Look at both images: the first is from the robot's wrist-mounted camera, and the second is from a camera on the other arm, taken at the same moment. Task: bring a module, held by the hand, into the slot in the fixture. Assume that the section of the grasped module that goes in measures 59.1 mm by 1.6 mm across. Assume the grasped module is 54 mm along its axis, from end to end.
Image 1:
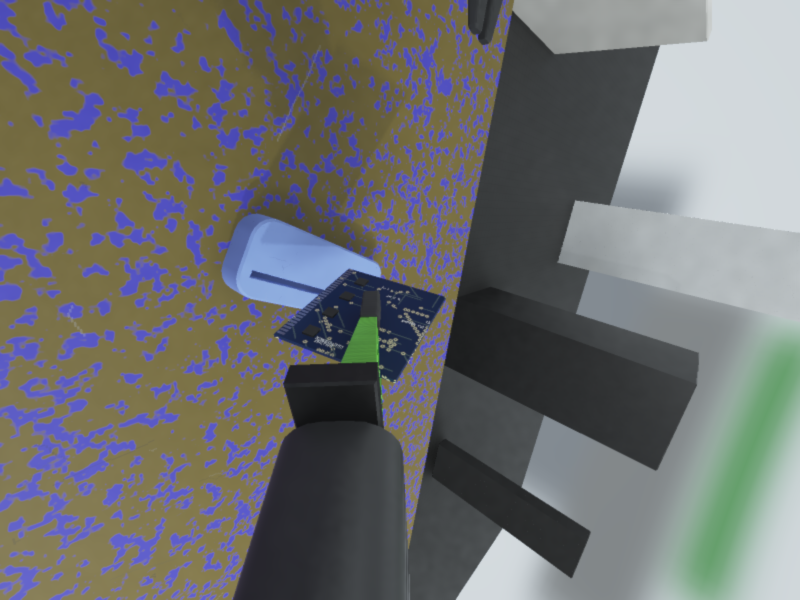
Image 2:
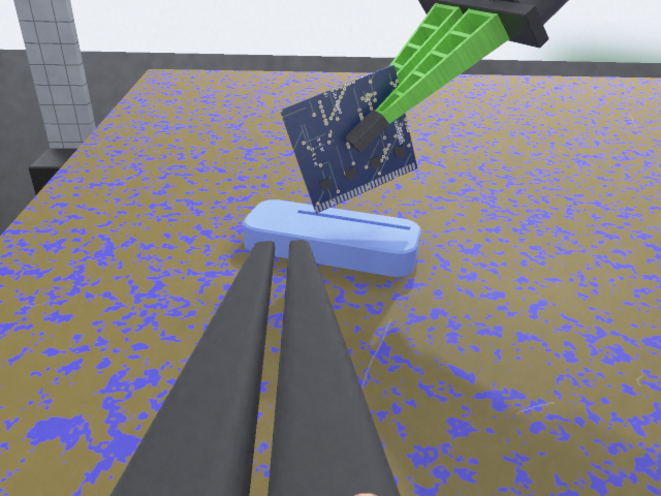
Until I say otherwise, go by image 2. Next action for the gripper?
Swing the module's back end 19° right, pivoting on its leading end. Turn it 37° clockwise, as seen from its back end. Move the module 6.4 mm left. Then push it straight in.
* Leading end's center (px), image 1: (316, 298)
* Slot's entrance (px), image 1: (304, 287)
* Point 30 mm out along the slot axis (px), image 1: (344, 306)
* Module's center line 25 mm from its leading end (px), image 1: (364, 313)
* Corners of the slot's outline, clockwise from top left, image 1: (252, 270), (346, 295), (344, 301), (249, 277)
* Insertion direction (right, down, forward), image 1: [-0.76, -0.31, 0.58]
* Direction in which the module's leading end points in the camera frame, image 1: [-0.91, -0.28, 0.29]
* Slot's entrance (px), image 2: (352, 219)
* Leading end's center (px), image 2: (367, 190)
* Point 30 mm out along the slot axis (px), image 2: (356, 166)
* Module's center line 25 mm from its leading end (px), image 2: (354, 144)
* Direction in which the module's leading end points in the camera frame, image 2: [0.28, 0.83, 0.48]
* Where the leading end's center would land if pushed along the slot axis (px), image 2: (365, 220)
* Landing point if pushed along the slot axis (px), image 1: (294, 287)

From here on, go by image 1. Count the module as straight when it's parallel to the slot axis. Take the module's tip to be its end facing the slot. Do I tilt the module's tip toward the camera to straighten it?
No.

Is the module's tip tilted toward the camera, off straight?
Yes.
